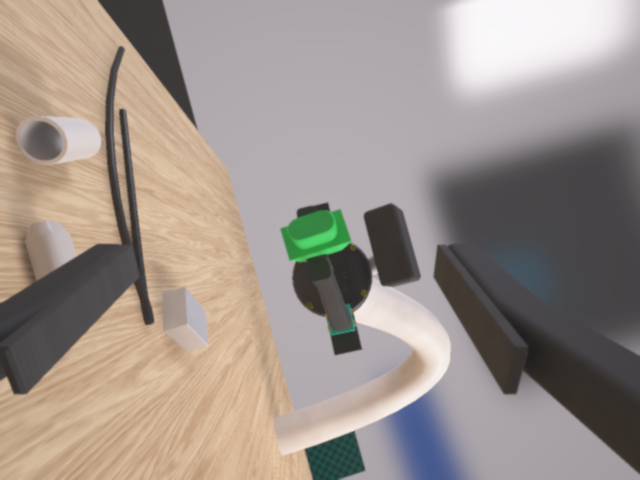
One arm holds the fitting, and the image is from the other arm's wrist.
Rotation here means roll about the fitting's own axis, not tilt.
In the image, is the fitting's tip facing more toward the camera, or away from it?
toward

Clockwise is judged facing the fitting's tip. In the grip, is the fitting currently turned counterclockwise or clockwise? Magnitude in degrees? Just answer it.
counterclockwise, 5°
